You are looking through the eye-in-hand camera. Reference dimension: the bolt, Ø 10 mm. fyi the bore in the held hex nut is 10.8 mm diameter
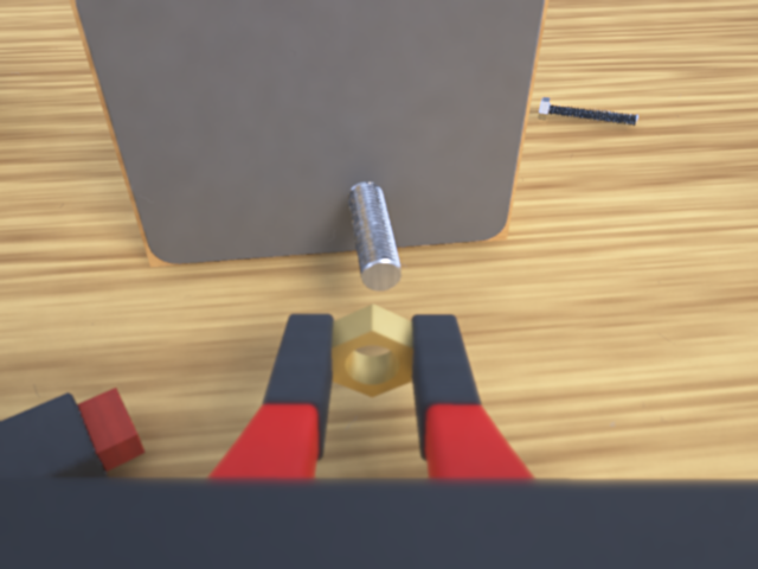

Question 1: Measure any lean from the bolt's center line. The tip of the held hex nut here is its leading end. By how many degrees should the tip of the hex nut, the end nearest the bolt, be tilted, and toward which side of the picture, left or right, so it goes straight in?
6° to the left
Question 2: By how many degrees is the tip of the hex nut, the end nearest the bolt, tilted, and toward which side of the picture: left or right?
6° to the right
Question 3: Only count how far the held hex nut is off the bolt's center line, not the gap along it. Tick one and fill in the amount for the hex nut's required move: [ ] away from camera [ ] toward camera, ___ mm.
Away from camera, 1 mm
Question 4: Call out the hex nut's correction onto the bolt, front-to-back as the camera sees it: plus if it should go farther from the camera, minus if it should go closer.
+1 mm
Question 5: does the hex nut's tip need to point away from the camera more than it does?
no
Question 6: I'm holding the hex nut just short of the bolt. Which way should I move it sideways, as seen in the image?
Right.
